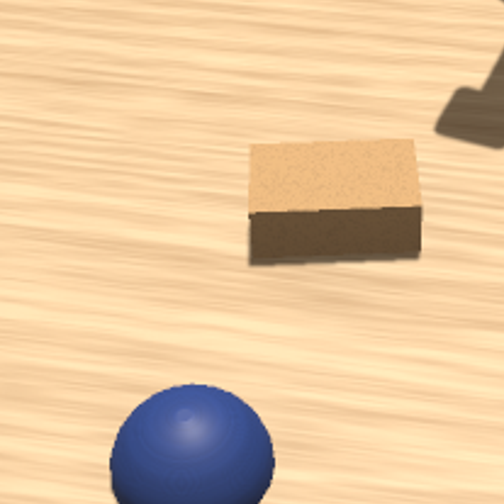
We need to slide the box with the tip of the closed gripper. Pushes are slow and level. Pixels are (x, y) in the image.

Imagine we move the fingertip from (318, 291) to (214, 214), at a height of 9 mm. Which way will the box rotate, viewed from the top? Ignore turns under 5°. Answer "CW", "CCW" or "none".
CW
